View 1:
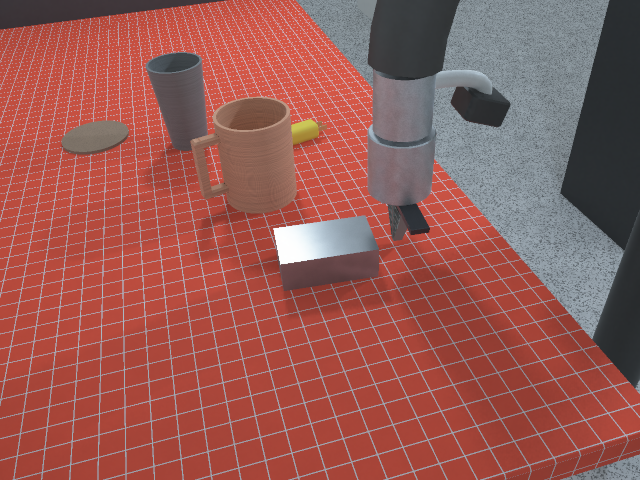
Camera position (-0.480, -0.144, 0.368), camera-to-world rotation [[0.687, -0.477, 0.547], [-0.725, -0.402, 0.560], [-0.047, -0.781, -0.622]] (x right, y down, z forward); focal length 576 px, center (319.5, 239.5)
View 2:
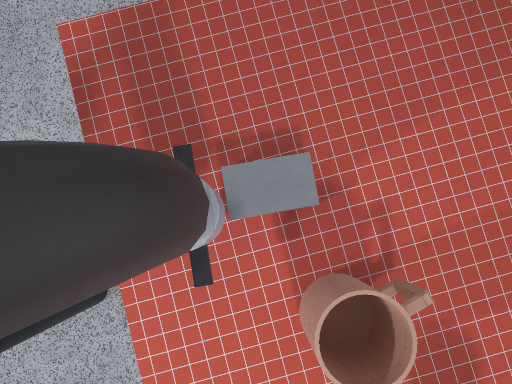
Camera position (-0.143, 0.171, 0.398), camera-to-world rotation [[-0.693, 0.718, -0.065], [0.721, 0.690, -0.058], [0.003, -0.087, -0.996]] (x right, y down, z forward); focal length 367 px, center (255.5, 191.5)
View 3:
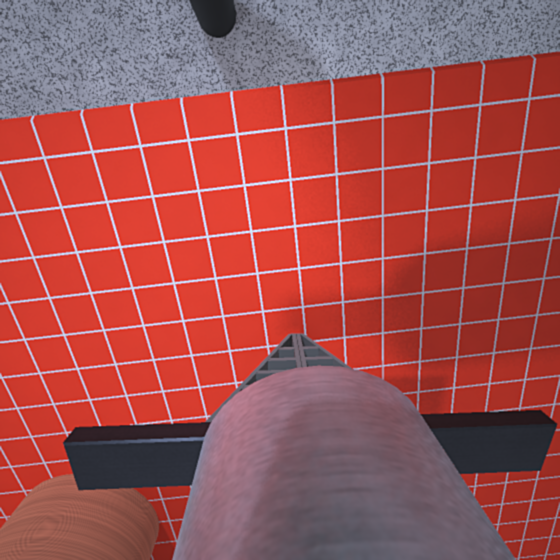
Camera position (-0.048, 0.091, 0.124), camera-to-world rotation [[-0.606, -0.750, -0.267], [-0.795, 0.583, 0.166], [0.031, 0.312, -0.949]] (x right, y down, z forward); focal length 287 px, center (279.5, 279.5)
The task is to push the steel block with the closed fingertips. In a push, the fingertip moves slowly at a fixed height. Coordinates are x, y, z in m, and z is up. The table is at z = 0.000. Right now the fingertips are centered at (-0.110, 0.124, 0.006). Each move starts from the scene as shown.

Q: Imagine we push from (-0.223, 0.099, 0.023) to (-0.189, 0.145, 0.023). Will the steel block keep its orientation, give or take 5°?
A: Yes.

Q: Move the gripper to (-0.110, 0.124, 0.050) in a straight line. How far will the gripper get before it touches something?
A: All the way

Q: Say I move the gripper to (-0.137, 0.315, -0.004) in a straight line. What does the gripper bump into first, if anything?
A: The steel block

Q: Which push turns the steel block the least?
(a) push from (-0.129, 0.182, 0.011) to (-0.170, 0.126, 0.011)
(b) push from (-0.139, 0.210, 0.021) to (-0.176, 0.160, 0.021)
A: (b)

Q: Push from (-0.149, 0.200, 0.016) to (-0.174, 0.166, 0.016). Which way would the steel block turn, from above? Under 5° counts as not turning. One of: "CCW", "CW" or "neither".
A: neither

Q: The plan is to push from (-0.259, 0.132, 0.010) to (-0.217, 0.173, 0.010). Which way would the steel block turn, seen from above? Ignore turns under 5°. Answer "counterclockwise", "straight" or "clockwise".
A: clockwise

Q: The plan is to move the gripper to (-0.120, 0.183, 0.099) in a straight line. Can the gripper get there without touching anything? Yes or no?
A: Yes

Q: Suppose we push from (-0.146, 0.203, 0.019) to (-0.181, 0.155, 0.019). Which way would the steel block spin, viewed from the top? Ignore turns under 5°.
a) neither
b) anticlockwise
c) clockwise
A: a

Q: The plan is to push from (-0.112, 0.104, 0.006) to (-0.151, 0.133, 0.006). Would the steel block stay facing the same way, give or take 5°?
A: Yes.

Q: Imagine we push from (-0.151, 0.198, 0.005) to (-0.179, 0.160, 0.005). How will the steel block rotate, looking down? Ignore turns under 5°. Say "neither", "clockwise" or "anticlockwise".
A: neither

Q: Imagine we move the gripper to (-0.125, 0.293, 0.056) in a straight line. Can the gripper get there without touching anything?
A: No

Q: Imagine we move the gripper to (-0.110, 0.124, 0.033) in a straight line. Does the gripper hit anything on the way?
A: No
